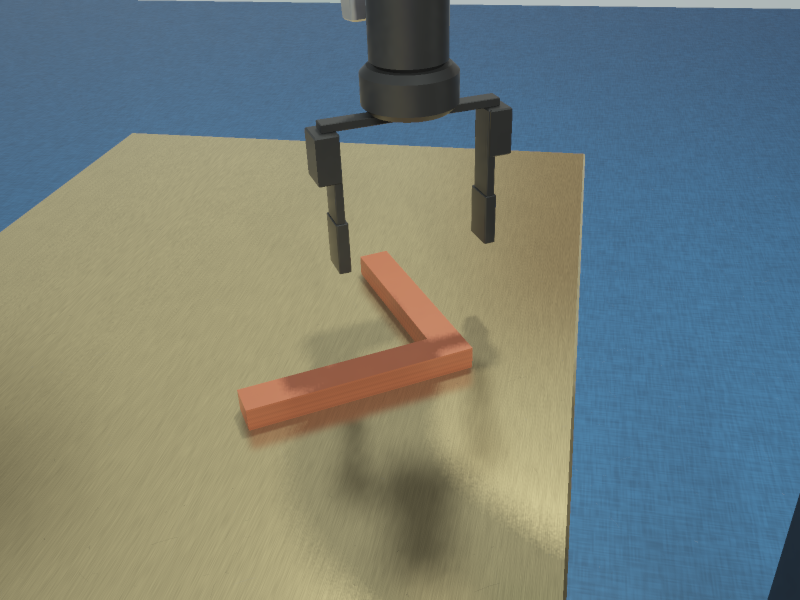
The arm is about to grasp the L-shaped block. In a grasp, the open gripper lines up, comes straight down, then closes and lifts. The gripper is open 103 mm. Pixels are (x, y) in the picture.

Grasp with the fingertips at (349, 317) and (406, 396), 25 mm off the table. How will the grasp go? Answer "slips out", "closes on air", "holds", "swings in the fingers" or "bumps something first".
closes on air
